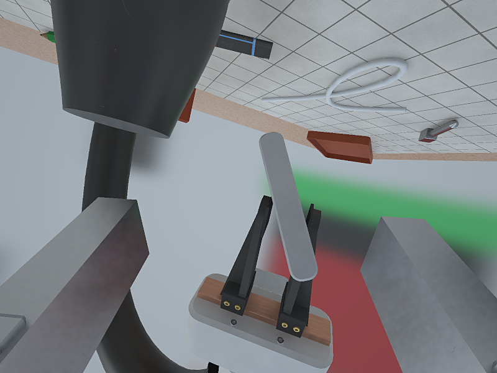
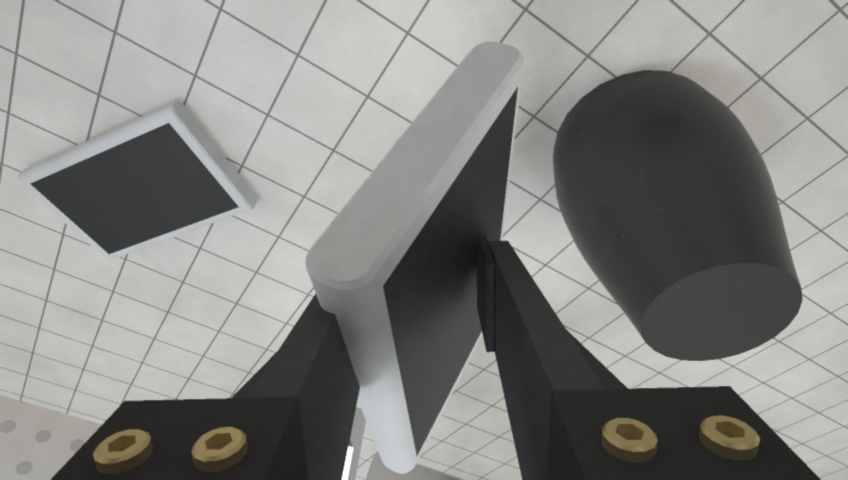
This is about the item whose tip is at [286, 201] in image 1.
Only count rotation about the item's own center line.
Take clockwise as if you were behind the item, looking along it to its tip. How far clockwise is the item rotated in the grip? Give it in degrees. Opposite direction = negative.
29
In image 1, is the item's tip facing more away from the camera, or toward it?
Toward
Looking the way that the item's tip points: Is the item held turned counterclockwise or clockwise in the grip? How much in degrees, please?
29 degrees clockwise
